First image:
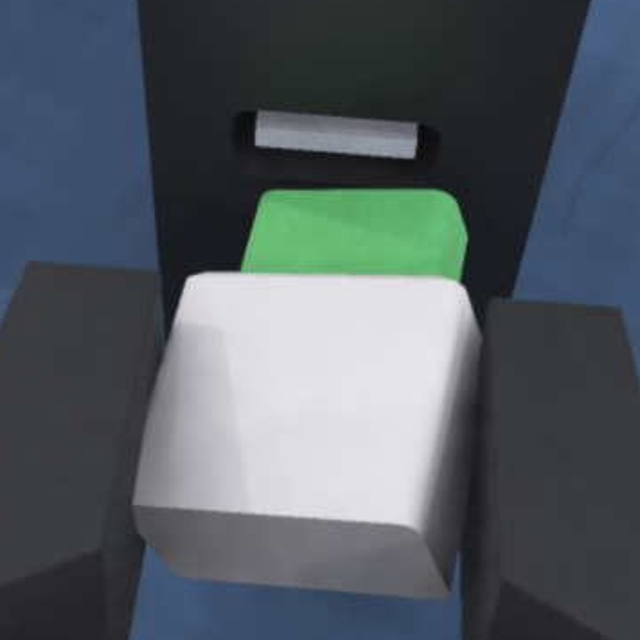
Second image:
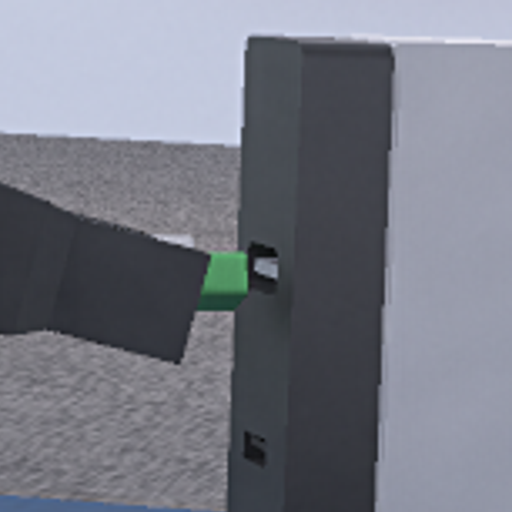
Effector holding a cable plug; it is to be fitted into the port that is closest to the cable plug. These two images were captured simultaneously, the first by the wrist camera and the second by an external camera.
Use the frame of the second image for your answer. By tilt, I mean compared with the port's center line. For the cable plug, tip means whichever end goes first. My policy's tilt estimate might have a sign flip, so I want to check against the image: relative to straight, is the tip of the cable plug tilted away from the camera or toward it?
The tip is tilted toward the camera.
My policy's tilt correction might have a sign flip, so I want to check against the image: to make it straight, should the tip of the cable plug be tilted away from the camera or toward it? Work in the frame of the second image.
The tip should be tilted away from the camera.
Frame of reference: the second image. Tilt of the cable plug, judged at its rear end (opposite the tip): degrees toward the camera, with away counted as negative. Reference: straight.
-8°
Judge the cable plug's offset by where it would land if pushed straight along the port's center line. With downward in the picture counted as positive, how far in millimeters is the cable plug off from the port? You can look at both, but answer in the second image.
+2.4 mm
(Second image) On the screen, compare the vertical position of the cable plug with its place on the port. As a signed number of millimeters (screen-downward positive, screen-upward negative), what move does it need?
-2.4 mm
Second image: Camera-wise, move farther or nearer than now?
Farther
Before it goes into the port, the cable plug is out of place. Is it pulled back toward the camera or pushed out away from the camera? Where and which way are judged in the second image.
Pulled back
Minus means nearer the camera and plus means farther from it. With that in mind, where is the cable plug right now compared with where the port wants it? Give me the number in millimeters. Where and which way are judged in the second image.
-2.5 mm
